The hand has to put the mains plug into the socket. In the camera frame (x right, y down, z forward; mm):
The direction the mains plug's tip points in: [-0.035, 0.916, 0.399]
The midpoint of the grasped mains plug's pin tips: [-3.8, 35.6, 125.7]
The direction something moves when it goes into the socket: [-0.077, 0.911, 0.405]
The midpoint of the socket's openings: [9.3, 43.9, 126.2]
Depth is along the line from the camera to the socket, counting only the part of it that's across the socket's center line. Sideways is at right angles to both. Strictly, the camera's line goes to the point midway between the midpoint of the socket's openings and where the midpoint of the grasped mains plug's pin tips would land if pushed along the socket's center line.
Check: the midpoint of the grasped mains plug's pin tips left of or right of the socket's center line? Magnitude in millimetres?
Left, 14 mm

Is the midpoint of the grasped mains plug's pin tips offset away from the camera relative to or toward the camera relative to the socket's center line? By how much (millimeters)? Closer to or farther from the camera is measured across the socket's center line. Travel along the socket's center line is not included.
Away, 1 mm

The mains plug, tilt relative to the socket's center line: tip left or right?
Right
